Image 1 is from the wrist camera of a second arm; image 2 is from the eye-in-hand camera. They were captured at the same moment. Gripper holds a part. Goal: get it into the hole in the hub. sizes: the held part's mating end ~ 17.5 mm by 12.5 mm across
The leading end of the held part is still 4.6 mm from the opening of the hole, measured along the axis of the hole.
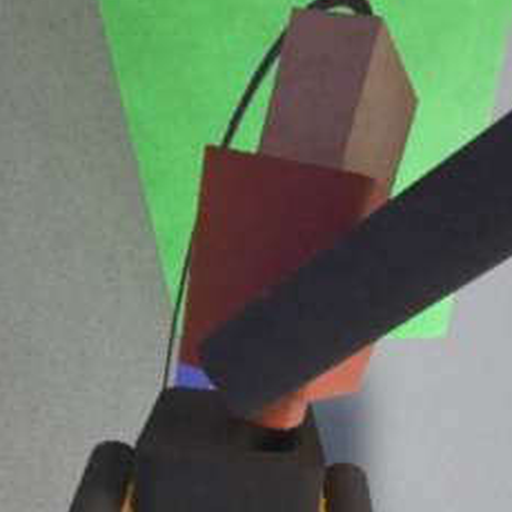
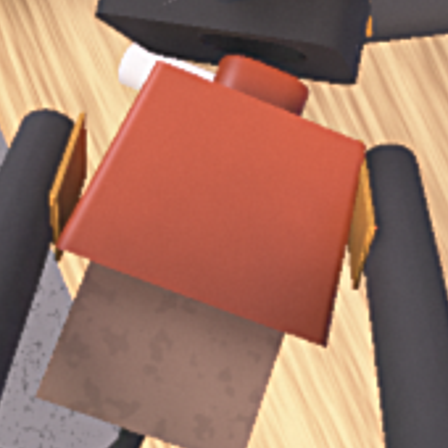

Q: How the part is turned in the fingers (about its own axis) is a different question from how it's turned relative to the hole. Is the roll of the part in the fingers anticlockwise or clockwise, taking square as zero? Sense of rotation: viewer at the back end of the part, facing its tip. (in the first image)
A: clockwise
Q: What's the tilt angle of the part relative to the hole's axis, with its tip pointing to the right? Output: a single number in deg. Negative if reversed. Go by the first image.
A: -9
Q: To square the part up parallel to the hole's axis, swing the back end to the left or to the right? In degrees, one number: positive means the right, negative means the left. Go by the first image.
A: -9
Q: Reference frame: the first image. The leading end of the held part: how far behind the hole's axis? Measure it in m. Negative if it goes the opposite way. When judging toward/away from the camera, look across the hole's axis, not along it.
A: -0.004
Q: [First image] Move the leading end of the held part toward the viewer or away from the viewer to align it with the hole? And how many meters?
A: away, 0.004 m
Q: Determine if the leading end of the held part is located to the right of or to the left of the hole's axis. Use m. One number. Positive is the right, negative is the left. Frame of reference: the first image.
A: 0.000
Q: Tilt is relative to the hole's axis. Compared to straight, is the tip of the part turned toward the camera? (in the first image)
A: Yes
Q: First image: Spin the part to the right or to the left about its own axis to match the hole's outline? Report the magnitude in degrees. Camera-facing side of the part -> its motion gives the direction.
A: right, 24°
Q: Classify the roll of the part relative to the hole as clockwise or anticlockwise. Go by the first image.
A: clockwise
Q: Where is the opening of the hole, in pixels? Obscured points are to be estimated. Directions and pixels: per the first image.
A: [263, 433]
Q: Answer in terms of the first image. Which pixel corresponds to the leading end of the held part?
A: [264, 417]
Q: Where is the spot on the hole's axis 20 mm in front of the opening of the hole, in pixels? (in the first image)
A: [274, 335]
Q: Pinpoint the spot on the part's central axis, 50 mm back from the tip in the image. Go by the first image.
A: [338, 150]
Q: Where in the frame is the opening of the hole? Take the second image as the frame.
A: [252, 48]
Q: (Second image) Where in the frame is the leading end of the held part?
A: [265, 75]
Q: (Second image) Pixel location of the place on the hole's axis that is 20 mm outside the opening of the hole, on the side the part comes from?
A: [230, 153]
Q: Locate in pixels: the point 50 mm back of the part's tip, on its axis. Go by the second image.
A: [168, 337]
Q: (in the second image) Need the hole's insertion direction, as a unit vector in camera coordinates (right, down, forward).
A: [0.20, -0.98, 0.09]
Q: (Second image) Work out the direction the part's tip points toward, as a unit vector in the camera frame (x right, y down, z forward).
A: [0.34, -0.92, 0.21]
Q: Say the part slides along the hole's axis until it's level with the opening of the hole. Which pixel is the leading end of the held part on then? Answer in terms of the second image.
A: [270, 51]
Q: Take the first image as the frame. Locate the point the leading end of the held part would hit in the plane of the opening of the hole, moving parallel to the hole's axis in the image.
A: [262, 439]
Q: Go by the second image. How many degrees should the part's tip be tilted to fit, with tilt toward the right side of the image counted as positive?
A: -9°
